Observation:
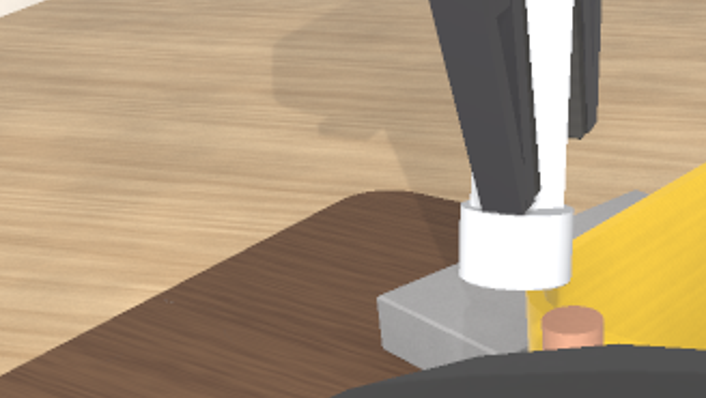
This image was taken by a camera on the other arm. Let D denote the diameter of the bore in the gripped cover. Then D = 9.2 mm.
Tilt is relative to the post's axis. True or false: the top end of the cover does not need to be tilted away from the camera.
True
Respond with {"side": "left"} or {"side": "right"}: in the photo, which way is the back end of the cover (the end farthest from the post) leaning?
{"side": "right"}
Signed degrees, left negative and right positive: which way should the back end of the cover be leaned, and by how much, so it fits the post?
-4.8°
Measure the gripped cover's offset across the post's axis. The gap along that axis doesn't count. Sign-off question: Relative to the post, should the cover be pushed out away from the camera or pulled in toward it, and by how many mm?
In toward the camera, 4 mm
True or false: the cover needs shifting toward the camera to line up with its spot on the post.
True
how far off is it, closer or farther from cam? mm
farther, 4 mm
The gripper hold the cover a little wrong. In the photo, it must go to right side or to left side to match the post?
Right side
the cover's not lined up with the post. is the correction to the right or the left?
to the right
